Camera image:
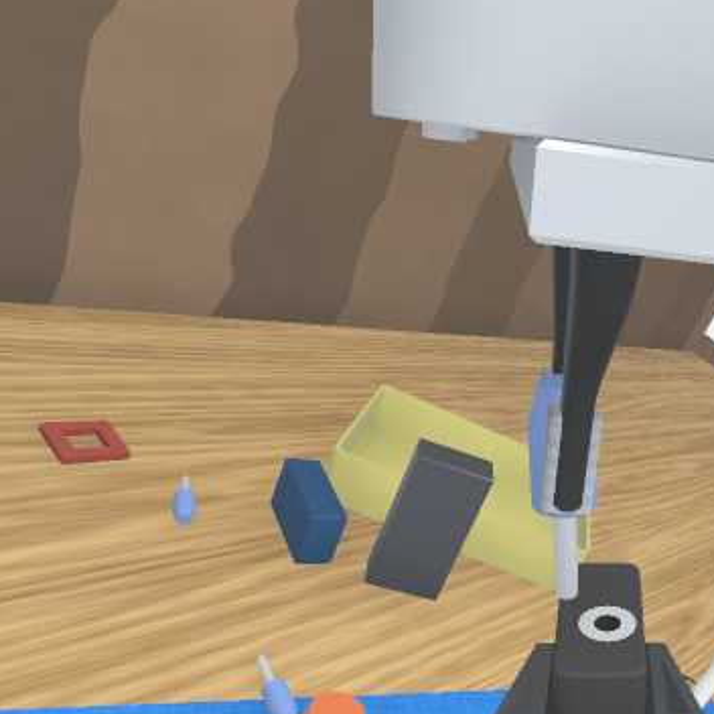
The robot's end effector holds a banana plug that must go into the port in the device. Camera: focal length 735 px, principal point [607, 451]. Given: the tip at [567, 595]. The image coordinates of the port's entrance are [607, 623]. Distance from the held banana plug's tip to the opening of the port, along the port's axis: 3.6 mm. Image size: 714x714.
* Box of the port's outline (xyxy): [593, 615, 621, 631]
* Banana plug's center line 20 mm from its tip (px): [564, 491]
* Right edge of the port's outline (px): [621, 622]
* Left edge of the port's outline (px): [593, 623]
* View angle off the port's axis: 53.5°
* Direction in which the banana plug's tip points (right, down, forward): [0.00, 0.92, 0.40]
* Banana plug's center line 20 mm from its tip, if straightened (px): [564, 491]
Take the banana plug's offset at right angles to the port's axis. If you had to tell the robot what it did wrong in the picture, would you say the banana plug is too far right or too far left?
I'd say it's too far left.
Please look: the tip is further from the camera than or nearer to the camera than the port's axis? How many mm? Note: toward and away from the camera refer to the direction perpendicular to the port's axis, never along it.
3 mm further
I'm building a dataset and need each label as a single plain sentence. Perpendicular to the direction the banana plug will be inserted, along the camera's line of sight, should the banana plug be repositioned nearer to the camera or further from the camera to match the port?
It should be repositioned nearer to the camera.
